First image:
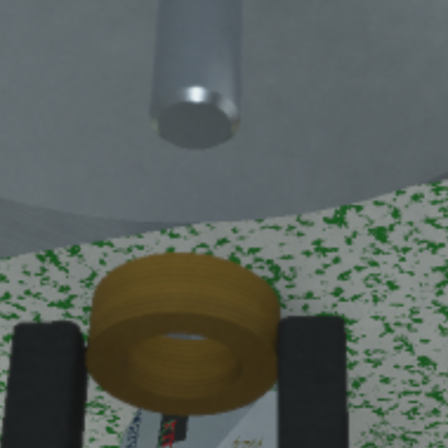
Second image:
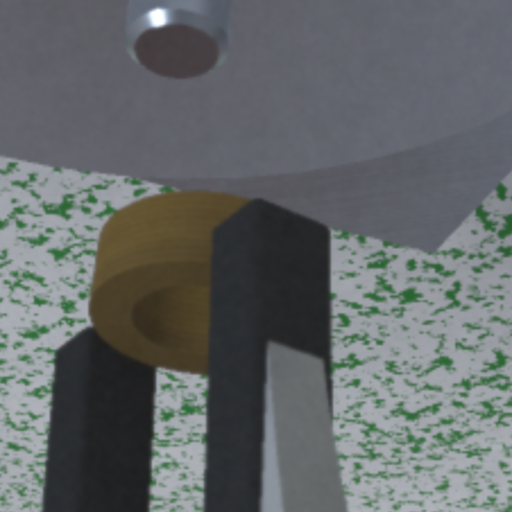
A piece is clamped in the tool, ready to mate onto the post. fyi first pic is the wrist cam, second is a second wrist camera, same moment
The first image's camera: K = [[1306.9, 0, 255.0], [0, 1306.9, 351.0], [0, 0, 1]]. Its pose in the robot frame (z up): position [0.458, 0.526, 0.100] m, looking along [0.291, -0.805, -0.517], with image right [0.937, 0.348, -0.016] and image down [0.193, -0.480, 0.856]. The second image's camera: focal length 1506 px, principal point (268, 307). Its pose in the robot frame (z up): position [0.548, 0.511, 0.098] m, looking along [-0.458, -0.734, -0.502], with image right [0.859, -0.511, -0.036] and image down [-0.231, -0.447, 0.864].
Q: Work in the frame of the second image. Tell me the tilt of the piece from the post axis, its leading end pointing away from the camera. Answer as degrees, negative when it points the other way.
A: +1
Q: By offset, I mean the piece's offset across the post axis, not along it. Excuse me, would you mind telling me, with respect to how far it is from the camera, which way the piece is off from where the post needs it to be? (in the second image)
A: Too far from the camera
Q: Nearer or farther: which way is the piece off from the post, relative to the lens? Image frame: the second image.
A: Farther
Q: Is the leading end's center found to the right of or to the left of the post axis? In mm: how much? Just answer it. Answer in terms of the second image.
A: 4 mm right
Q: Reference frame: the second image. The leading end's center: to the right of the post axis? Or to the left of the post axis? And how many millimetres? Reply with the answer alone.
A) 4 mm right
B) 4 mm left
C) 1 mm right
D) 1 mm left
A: A
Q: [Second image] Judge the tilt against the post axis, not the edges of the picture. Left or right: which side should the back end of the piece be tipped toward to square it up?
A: Right
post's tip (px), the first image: (194, 125)
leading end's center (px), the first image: (186, 307)
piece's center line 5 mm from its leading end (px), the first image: (183, 351)
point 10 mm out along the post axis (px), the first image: (190, 206)
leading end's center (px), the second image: (207, 251)
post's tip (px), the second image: (176, 51)
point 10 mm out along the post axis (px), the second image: (168, 144)
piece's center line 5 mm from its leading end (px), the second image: (202, 303)
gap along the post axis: 18 mm
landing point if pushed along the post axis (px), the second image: (219, 76)
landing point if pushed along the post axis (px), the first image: (194, 156)
